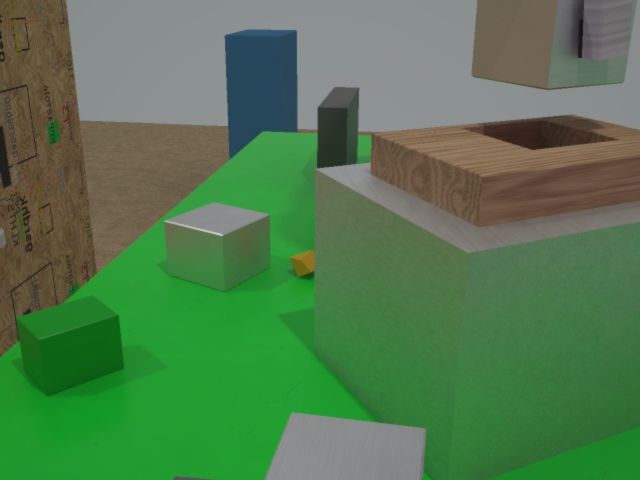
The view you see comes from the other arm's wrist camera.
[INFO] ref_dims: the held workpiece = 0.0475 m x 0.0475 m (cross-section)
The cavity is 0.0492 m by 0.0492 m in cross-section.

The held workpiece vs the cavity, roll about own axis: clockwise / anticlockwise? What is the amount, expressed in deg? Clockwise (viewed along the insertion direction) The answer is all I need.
anticlockwise, 4 deg
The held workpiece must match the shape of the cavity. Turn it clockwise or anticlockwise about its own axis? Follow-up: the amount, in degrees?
clockwise, 4 deg
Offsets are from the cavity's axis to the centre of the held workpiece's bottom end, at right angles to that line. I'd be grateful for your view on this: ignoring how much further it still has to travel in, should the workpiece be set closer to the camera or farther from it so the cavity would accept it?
closer
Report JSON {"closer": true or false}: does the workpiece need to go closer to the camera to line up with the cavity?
{"closer": true}
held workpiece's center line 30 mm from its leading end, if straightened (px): (553, 11)
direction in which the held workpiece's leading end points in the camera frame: [-0.01, 0.94, 0.35]
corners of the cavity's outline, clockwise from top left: (460, 128), (542, 120), (621, 139), (532, 150)
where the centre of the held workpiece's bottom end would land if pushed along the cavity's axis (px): (539, 127)
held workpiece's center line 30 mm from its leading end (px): (553, 11)
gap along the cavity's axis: 22 mm
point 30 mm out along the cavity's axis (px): (546, 65)
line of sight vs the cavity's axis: 79 deg
